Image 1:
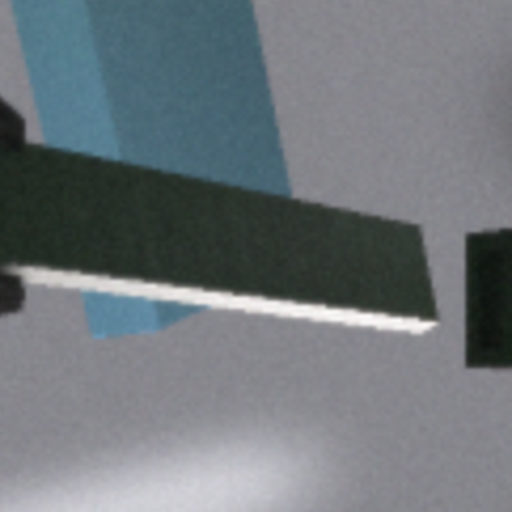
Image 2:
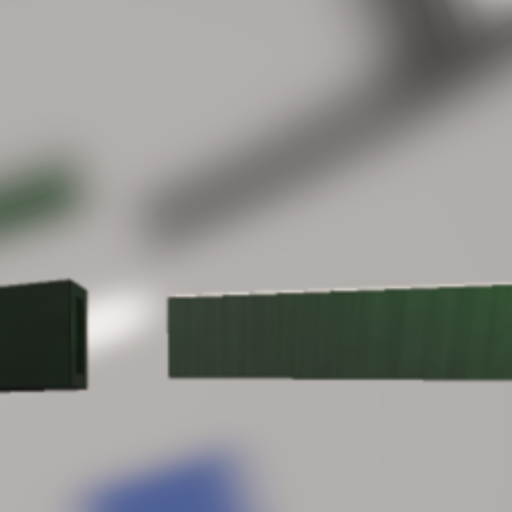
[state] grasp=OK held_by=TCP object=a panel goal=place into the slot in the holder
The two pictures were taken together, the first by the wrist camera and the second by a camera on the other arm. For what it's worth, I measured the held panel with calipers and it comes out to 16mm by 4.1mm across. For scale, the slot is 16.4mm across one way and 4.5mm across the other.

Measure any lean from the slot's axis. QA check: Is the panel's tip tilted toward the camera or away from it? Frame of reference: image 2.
The tip is tilted 2° toward the camera.

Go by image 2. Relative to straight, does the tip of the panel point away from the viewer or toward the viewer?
toward

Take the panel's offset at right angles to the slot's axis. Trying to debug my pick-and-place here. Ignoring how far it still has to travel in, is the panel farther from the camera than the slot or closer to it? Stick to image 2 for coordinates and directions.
Closer

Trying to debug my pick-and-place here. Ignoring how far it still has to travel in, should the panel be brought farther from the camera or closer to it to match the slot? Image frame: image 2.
Farther

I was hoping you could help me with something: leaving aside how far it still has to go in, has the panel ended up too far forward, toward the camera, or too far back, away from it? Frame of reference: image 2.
forward

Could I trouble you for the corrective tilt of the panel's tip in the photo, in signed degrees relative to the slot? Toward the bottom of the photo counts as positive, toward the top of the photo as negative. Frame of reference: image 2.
+3°

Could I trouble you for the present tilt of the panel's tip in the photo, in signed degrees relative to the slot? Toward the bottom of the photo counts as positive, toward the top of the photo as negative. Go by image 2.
-3°

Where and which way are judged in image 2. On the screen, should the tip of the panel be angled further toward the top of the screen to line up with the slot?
No

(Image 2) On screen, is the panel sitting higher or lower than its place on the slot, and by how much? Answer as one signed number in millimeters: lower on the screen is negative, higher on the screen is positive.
-1.3 mm
